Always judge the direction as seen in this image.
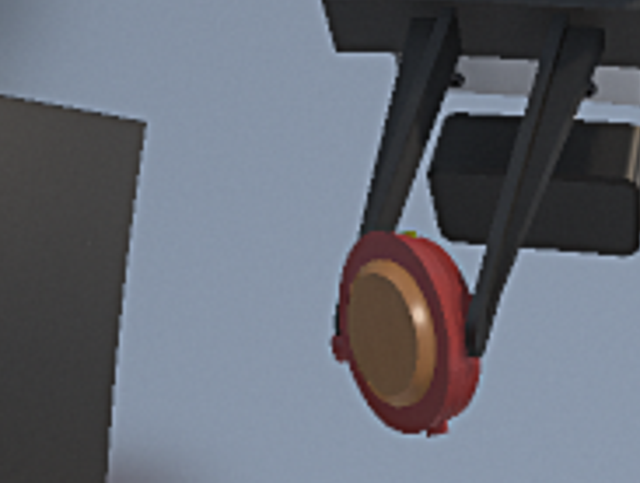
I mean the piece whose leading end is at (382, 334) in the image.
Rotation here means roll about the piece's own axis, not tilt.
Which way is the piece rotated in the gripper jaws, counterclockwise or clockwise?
counterclockwise
